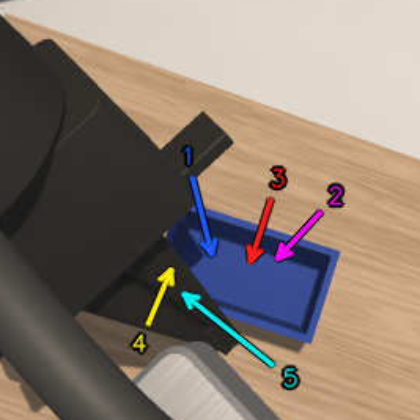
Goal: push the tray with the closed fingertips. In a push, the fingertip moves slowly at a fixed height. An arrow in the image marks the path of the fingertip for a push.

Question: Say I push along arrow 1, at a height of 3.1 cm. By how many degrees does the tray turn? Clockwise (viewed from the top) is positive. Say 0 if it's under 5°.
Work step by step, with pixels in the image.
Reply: The push goes from (192, 177) to (211, 254).
In the image, it goes mostly down.
The center of mass is at (248, 271).
The push's line passes left of the center of mass.
Pushing down, left of the center of mass, turns it counterclockwise.
Answer: -26
